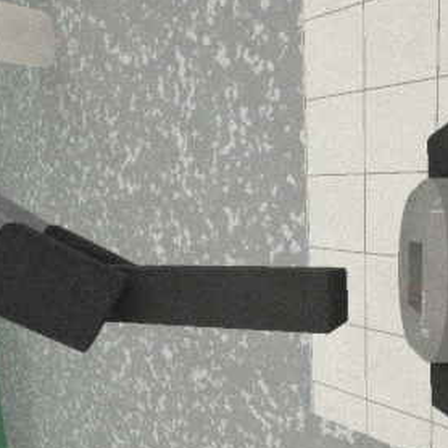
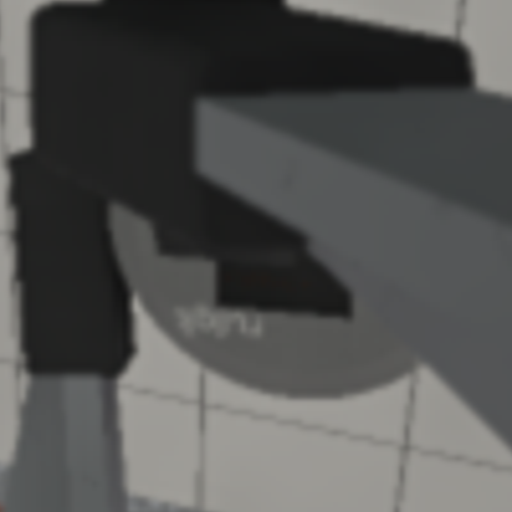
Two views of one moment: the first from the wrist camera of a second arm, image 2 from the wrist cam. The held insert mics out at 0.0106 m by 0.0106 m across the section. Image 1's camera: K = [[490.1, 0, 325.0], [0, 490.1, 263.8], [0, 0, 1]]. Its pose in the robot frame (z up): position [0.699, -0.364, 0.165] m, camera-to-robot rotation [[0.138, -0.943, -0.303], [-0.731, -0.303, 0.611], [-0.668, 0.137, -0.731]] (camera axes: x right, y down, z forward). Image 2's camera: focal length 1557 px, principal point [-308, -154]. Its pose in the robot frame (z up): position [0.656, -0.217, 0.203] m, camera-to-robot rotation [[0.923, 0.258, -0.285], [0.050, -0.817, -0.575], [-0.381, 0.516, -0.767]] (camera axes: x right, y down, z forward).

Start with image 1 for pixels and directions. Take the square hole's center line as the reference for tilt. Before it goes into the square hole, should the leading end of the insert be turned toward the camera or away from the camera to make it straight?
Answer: away
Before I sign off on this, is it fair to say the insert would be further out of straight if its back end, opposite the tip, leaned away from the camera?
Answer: Yes
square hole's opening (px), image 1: [414, 276]
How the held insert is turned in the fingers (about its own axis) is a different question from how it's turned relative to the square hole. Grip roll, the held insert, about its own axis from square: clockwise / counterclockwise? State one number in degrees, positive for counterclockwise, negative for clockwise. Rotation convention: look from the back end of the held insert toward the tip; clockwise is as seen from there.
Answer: 0
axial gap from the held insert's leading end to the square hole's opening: 13 mm
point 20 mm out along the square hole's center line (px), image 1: [298, 276]
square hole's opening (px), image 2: [282, 245]
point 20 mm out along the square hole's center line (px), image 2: [281, 236]
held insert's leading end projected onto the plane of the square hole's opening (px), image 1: [411, 298]
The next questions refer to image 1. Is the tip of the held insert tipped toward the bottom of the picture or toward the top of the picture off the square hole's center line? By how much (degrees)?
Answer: down, 1°
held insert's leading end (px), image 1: [340, 299]
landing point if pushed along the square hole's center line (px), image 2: [231, 212]
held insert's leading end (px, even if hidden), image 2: [226, 203]
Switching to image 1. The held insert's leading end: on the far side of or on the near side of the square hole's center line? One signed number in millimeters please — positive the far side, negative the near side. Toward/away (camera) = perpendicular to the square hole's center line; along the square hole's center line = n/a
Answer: 3
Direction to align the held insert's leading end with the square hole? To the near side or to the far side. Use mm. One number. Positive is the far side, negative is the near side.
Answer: -3
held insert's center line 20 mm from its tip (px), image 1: [239, 295]
